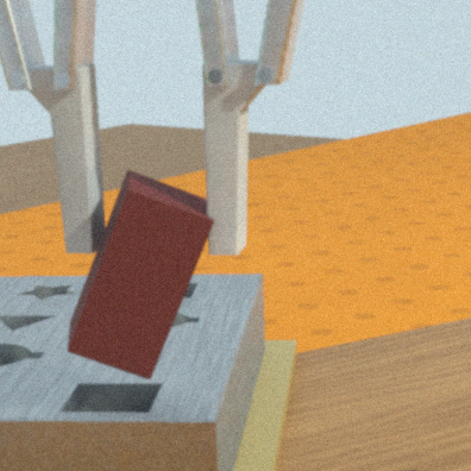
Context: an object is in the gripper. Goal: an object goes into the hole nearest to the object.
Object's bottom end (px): [108, 351]
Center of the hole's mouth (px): [112, 397]
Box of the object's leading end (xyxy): [68, 324, 148, 379]
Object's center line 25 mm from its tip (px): [135, 283]
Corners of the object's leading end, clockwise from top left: [70, 324], [146, 350], [148, 379], [68, 352]
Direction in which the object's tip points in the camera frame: [-0.36, 0.88, 0.31]
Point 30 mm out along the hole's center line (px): [107, 311]
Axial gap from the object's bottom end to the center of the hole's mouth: 17.2 mm
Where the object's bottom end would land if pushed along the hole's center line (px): [111, 400]
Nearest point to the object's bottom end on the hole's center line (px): [109, 348]
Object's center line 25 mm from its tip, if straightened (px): [104, 278]
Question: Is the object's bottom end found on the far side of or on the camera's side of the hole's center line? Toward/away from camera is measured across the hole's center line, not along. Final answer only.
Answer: Camera's side
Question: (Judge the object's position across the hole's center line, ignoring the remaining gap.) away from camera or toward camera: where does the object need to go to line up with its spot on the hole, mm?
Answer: away from camera, 3.2 mm
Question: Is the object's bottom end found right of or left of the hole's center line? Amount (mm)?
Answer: 0.4 mm left
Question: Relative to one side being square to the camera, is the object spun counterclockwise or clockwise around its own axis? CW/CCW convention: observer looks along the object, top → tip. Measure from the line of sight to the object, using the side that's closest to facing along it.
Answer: Counterclockwise
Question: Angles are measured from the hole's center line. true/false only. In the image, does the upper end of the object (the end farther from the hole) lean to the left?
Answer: false
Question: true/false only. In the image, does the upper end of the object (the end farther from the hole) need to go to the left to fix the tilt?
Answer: true
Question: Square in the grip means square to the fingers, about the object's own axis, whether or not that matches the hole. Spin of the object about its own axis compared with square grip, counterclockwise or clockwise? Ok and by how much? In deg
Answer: 18° counterclockwise
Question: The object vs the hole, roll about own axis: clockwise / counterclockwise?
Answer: Counterclockwise
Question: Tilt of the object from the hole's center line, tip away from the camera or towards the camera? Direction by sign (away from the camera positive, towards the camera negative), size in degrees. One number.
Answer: 4
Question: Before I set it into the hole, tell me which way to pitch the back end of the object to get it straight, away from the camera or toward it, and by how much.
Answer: Away from the camera by 4°
